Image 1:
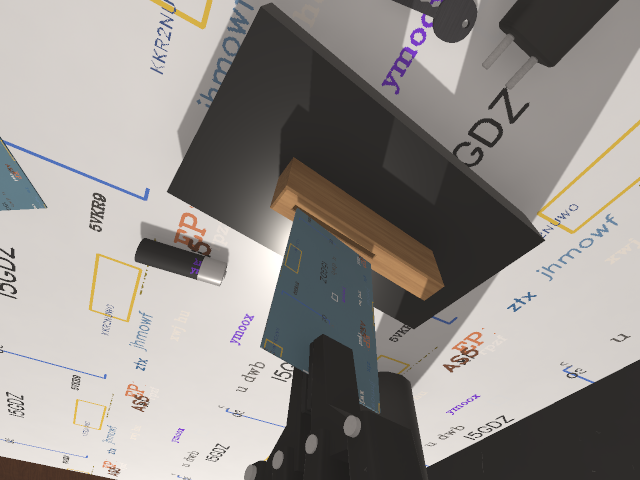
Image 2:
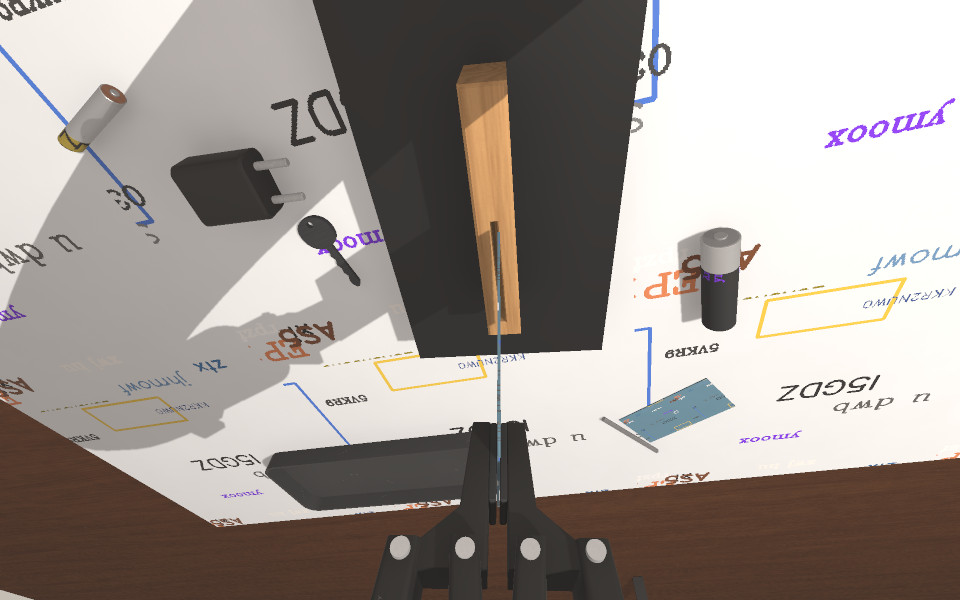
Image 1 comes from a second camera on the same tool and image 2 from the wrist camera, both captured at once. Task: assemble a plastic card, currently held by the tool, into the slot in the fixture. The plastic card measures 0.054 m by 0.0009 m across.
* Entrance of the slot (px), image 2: [498, 277]
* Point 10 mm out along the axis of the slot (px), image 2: [498, 290]

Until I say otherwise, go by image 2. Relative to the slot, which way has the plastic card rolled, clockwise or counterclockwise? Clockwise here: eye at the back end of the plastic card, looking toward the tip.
Clockwise

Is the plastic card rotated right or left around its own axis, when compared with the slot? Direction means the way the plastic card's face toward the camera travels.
Right

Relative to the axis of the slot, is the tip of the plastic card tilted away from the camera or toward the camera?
Toward
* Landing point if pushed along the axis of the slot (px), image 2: [498, 277]
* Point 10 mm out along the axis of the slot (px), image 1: [335, 244]
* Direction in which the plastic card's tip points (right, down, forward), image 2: [0.01, -0.68, 0.73]

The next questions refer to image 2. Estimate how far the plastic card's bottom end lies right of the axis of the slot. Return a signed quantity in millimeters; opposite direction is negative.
0.0
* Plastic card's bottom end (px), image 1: [335, 237]
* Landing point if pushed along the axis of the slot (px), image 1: [335, 233]
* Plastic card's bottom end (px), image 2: [498, 283]
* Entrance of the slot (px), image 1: [335, 233]
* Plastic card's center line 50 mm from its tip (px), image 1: [330, 305]
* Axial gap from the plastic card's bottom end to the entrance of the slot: 4.1 mm

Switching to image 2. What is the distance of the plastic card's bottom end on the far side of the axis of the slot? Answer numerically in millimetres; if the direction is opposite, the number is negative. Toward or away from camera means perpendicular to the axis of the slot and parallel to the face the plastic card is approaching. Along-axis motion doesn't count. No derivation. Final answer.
0.2
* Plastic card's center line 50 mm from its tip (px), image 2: [498, 372]

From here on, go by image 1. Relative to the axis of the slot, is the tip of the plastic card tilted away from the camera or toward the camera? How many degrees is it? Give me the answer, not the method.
Away, 2°

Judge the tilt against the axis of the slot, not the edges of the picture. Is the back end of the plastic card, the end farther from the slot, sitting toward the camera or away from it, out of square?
Toward the camera
